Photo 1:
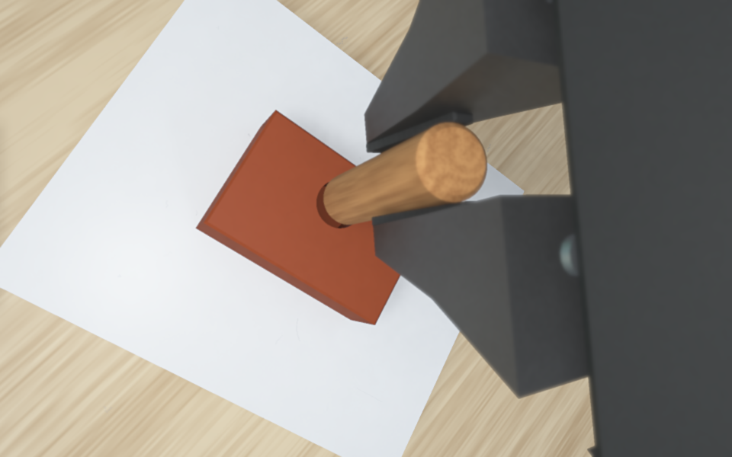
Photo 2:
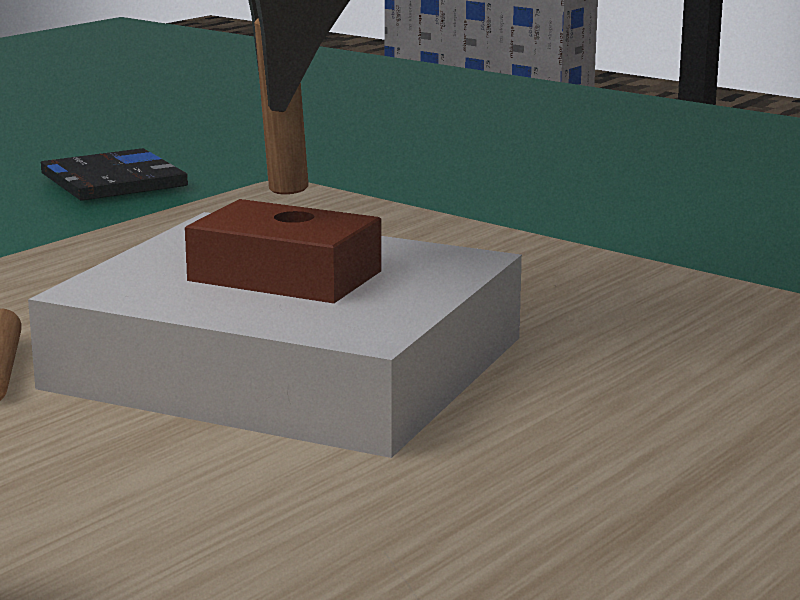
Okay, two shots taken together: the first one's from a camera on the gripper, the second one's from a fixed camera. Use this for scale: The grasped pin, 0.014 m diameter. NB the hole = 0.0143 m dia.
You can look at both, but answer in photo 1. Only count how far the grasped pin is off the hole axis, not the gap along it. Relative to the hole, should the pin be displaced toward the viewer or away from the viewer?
Away from the viewer

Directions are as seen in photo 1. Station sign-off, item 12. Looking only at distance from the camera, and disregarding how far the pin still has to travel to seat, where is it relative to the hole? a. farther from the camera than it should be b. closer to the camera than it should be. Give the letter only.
b

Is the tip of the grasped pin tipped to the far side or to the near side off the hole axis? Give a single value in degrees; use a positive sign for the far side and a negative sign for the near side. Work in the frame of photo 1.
3

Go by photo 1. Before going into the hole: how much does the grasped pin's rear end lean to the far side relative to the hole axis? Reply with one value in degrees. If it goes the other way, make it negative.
-3
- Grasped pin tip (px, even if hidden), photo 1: [347, 199]
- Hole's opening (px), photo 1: [339, 204]
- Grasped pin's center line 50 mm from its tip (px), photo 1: [428, 170]
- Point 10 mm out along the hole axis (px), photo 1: [352, 199]
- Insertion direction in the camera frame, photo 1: [-0.39, 0.07, 0.92]
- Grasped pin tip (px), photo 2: [289, 189]
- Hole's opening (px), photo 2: [294, 216]
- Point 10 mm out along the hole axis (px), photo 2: [293, 189]
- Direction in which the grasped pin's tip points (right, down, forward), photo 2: [0.06, 0.93, 0.35]
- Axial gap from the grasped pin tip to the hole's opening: 10 mm
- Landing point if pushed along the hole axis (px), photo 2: [289, 217]
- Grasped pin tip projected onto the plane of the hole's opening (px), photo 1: [334, 203]
